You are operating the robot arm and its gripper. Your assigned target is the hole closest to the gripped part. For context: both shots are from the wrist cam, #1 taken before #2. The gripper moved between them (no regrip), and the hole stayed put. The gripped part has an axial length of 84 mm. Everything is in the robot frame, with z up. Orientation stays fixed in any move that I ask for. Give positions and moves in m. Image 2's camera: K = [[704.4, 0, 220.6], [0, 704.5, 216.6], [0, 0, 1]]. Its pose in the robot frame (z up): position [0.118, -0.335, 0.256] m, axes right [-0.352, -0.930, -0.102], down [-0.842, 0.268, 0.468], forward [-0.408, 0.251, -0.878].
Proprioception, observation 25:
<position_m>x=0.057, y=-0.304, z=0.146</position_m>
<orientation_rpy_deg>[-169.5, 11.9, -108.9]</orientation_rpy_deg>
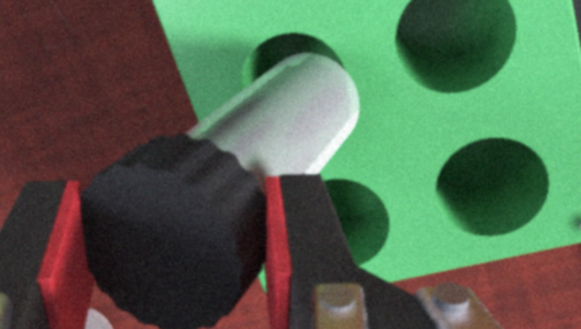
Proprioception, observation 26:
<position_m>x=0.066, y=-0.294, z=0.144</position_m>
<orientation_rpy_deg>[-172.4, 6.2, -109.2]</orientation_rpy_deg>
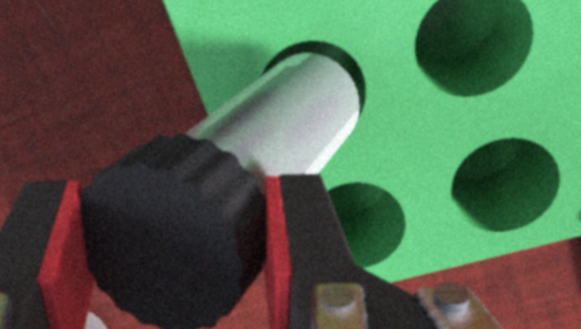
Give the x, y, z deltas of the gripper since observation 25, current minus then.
x=0.009, y=0.010, z=-0.002
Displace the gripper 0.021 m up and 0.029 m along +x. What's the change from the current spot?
x=0.029, y=0.000, z=0.021
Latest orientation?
[-172.4, 6.2, -109.2]
